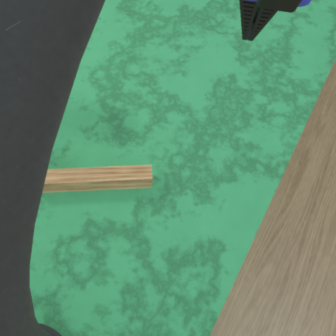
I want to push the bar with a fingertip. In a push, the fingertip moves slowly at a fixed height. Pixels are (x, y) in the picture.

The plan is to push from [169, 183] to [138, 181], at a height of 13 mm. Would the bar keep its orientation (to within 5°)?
Yes

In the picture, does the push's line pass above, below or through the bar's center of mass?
Through it

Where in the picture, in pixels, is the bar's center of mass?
[95, 178]

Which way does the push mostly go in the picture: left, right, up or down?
left
